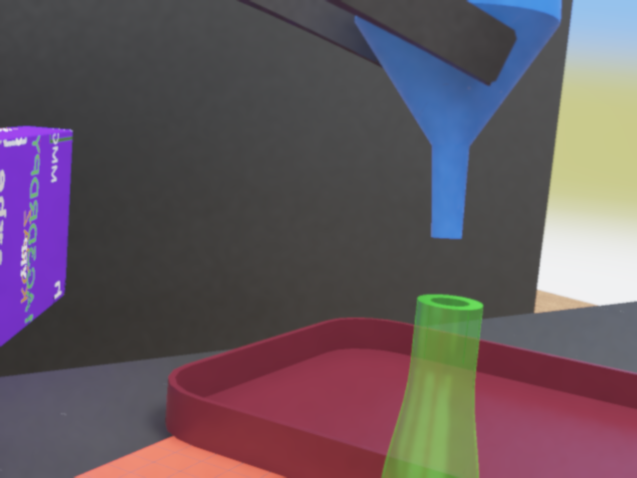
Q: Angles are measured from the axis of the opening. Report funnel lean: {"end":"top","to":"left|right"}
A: {"end":"top","to":"left"}

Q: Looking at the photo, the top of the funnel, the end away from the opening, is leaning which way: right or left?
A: left

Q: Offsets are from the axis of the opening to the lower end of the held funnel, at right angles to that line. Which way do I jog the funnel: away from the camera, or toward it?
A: away

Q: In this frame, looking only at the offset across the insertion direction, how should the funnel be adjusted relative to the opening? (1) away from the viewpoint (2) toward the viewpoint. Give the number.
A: 1

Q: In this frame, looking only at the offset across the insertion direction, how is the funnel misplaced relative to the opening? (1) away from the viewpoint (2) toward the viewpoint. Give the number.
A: 2

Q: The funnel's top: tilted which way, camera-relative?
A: Away from the camera.

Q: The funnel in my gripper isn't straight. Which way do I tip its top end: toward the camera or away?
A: Toward the camera.

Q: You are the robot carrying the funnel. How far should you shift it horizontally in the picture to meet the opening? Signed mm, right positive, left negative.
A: +2.7 mm

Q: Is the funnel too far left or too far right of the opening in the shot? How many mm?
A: Left, 2.7 mm

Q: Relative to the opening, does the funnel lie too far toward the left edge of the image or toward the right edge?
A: It lies too far toward the left edge.
